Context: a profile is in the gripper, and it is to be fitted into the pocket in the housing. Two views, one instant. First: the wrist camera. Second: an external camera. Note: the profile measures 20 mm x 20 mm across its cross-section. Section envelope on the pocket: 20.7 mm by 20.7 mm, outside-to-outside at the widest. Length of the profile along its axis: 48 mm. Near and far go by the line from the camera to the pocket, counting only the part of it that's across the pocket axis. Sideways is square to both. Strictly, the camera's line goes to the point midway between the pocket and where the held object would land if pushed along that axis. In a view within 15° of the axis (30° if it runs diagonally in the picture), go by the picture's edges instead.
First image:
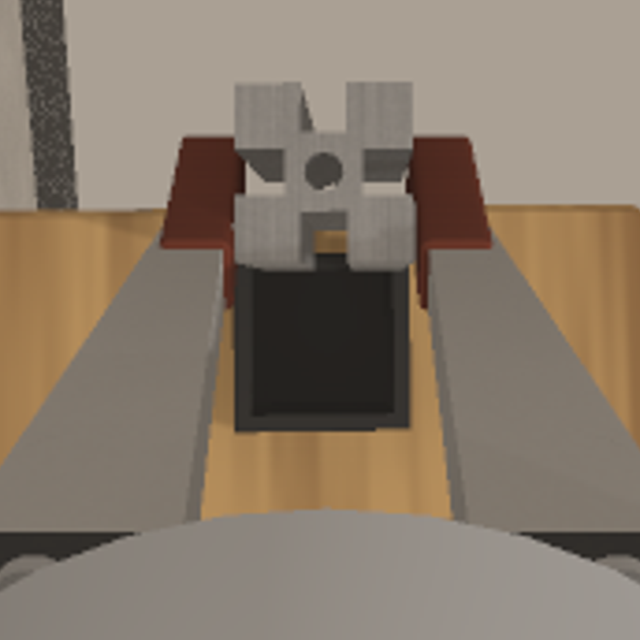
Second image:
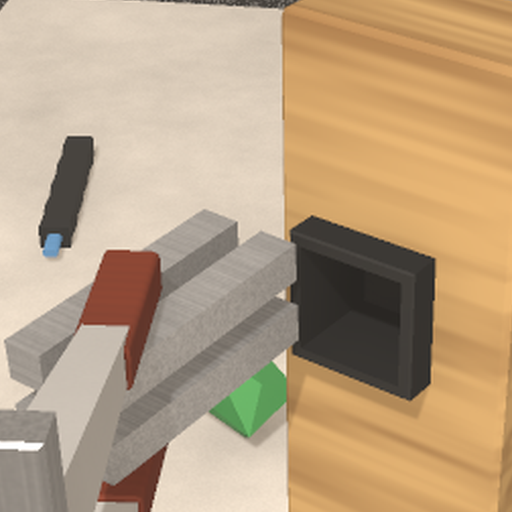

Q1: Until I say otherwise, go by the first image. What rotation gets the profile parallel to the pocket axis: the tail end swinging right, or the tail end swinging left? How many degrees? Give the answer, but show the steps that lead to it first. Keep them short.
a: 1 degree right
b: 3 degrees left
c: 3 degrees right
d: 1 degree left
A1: Leading end at (332, 199)
30 mm back along its center line: (327, 183)
If it were straight, that would be at (340, 187)
The difference has a component of 13.0 px left
At about 8.08 px/mm, that's 13.0 / 8.08 = 1.6 mm
Its tail end leans asin(1.6 / 30) = 3° that way, so its leading end points right
Answer: c
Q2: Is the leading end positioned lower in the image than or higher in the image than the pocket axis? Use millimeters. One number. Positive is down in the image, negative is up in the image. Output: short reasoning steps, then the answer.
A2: Leading end at (332, 199), pocket at (322, 341)
Gap along the axis ≈ 0.8 mm
Pushed straight in, it lands at (332, 200)
Its miss has a component of 141.4 px up in the image
Scale that way ≈ 6.96 px/mm
Offset = 141.4 / 6.96 = 20.3 mm
Answer: -20.3
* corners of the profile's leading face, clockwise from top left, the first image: (264, 131), (401, 131), (402, 269), (263, 269)
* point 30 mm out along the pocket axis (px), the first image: (328, 353)
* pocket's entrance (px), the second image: (349, 317)
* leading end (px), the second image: (251, 274)
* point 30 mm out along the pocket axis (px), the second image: (240, 399)
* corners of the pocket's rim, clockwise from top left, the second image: (299, 246), (401, 283), (398, 386), (300, 348)
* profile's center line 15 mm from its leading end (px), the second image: (196, 314)
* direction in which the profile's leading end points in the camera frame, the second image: [0.55, -0.48, 0.69]
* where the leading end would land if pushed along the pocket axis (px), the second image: (254, 272)
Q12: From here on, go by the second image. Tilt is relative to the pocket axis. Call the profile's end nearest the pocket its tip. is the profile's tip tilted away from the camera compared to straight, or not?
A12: no
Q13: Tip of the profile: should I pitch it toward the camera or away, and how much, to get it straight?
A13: Away, 3°
